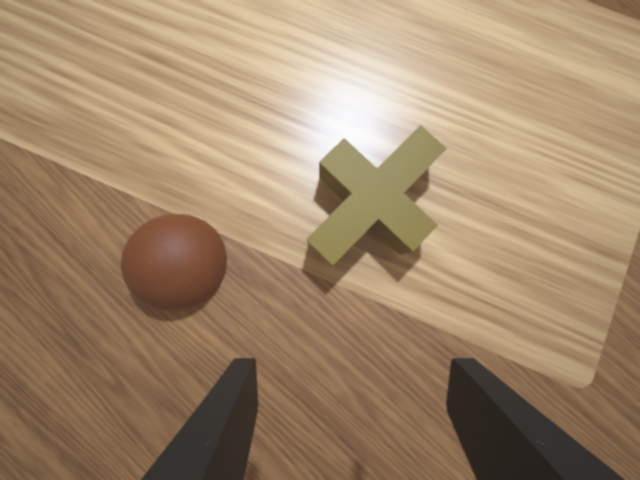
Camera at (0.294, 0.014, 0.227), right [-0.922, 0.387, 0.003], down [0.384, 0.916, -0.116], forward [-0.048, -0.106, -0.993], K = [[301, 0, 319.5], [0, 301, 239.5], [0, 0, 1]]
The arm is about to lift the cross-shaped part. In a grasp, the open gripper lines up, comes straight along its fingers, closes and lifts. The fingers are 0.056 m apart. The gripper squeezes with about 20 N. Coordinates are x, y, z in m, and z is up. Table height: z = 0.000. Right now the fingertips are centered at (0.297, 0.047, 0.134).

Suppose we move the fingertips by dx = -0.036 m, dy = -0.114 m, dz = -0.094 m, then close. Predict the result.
The fingers miss it, and close on air.

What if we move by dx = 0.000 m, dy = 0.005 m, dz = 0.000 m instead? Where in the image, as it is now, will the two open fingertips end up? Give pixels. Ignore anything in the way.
(263, 400) and (456, 400)

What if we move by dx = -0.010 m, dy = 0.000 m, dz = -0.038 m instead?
(298, 340) and (431, 340)

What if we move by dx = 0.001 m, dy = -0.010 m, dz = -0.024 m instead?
(257, 336) and (406, 336)

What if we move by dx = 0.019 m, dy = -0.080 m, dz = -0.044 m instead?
(174, 198) and (296, 198)

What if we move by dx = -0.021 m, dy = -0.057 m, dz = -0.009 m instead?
(259, 190) and (420, 191)

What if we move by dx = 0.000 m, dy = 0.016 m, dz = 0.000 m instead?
(277, 436) and (471, 435)
